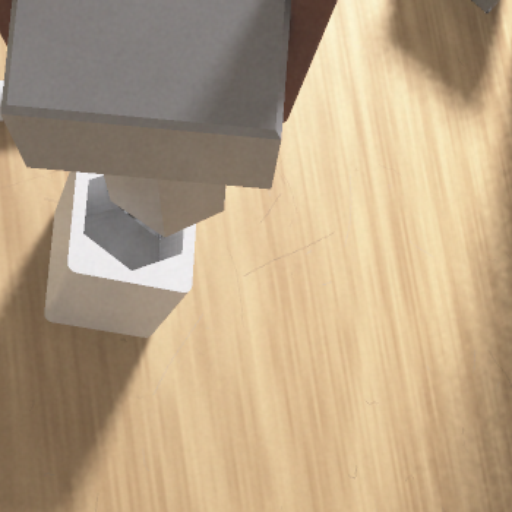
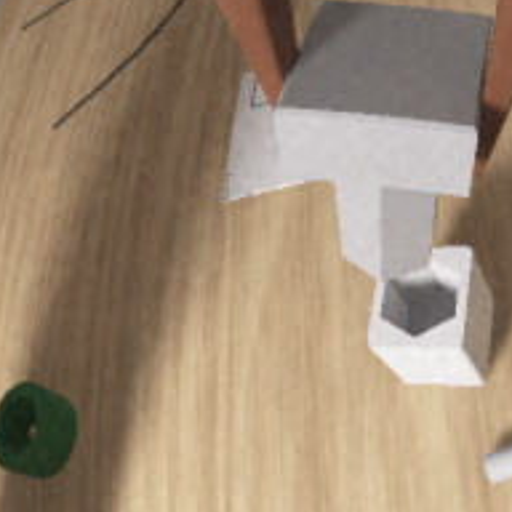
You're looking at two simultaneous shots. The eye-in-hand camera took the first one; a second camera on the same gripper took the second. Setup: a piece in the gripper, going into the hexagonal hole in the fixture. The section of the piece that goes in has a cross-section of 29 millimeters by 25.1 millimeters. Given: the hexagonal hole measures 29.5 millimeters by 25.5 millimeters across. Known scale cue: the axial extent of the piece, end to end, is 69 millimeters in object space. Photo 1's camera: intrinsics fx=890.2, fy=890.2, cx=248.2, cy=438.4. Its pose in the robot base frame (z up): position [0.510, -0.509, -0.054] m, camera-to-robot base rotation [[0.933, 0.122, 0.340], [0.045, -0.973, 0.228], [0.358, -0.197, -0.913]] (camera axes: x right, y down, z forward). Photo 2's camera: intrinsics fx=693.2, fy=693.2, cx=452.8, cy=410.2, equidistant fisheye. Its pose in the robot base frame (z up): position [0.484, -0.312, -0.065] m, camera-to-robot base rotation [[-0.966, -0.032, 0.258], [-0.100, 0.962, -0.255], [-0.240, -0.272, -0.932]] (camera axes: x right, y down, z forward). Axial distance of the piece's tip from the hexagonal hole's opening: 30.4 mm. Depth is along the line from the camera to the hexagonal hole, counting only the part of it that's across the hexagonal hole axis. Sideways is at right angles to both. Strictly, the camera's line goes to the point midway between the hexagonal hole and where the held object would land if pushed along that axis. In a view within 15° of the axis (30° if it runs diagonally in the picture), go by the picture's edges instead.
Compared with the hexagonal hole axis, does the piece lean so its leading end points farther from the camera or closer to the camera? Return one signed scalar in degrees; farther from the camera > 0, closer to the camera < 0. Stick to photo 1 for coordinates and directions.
14.2
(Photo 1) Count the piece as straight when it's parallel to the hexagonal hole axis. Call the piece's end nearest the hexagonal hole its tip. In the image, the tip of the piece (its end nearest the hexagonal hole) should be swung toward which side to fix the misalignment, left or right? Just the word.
left
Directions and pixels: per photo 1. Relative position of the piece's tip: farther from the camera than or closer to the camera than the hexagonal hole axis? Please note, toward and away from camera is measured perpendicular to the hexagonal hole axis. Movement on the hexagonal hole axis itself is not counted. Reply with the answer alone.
Closer
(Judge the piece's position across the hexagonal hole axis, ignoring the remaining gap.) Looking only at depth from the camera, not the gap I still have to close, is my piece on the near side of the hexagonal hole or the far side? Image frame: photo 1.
It's on the near side.
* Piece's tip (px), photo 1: x=170, y=174
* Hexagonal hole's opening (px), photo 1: x=135, y=217
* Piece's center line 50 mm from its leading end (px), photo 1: x=159, y=57
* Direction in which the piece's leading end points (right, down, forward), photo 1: [-0.05, 0.09, 0.99]
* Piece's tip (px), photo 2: x=389, y=241
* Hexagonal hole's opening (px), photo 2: x=419, y=296
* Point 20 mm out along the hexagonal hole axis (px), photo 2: x=400, y=268
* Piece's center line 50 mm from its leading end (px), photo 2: x=390, y=116
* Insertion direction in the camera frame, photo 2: [0.24, 0.27, 0.93]
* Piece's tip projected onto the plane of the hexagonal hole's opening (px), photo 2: x=419, y=286
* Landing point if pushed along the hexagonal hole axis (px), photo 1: x=136, y=230
